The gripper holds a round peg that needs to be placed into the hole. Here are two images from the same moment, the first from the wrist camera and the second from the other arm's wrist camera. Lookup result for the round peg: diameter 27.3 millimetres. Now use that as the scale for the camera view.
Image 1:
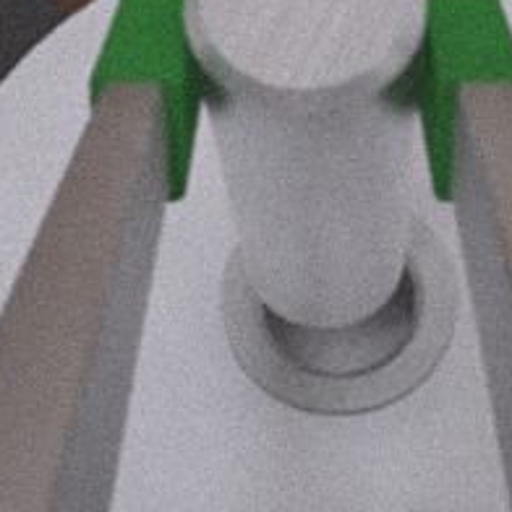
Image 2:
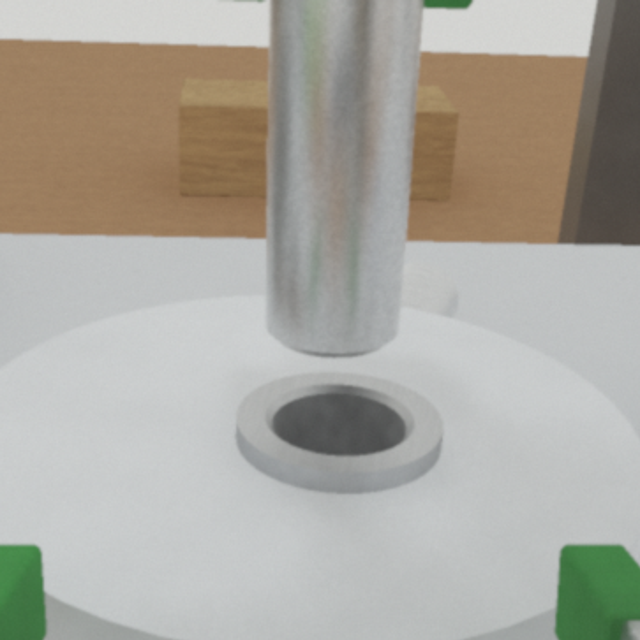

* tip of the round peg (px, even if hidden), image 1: (325, 256)
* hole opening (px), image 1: (338, 296)
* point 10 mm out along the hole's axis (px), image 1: (338, 282)
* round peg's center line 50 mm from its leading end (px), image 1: (315, 142)
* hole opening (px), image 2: (339, 418)
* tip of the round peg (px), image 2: (331, 334)
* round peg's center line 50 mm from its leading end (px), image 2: (342, 83)
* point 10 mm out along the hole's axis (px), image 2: (342, 375)
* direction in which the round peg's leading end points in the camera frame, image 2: [-0.03, 0.88, 0.47]
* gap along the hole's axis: 18.6 mm
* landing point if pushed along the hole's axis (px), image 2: (327, 413)
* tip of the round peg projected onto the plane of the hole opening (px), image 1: (327, 285)

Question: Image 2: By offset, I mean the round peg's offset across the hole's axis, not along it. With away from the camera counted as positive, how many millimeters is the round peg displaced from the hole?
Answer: 1.5 mm

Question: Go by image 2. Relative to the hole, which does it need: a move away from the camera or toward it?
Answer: toward

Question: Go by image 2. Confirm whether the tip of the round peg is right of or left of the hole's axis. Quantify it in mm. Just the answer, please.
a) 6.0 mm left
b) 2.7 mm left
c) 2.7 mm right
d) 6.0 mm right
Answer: b

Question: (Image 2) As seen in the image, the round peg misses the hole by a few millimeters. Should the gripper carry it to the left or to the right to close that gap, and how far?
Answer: To the right, 2.7 mm

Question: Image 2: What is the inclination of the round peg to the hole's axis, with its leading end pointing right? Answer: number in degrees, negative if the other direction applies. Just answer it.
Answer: 1

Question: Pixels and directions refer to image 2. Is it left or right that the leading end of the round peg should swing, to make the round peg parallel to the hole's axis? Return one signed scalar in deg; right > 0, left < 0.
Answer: -1

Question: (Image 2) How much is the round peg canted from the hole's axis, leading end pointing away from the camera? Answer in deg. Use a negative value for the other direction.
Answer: -1
